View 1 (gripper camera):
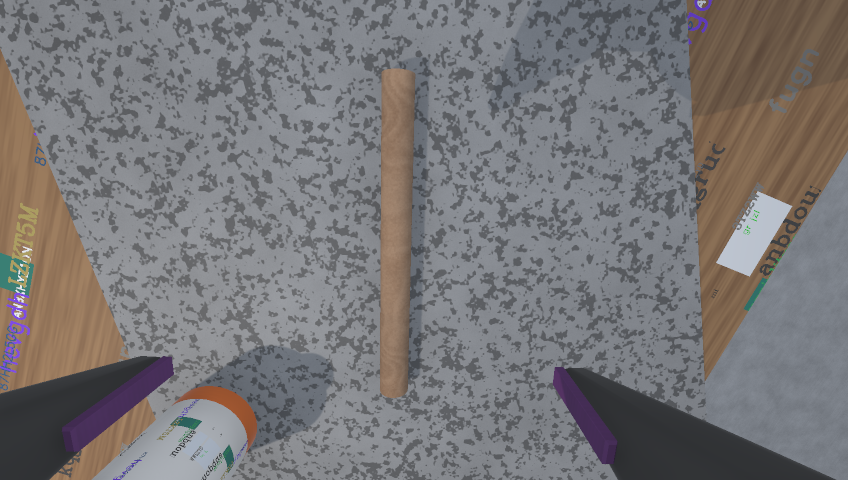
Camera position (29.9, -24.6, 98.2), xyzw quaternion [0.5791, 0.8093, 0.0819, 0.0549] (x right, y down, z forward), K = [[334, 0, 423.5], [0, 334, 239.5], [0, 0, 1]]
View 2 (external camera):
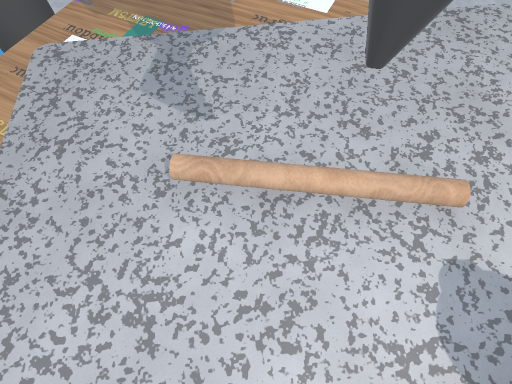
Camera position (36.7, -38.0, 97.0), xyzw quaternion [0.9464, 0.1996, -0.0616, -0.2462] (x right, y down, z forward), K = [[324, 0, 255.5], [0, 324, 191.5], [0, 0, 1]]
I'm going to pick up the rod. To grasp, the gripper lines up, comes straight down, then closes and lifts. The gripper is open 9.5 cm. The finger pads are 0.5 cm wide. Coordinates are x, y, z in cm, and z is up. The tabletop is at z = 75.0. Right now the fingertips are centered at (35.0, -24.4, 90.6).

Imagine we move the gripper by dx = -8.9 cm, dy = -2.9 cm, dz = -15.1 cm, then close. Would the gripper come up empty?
No

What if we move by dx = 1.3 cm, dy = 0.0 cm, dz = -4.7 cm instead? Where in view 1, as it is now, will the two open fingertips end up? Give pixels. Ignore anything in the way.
(255, 324) and (494, 331)

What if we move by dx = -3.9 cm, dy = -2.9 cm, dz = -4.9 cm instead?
(213, 174) and (471, 183)

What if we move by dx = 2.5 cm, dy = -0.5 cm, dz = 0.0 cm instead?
(135, 440) and (497, 449)

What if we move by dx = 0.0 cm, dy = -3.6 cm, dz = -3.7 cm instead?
(148, 275) and (419, 283)

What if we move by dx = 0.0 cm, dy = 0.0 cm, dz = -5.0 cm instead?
(266, 294) and (505, 301)

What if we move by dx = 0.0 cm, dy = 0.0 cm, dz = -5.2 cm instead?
(268, 291) and (503, 298)

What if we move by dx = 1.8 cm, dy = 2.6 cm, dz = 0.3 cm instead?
(253, 459) and (620, 467)

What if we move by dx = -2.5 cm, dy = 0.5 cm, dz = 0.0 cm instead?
(217, 279) and (615, 291)
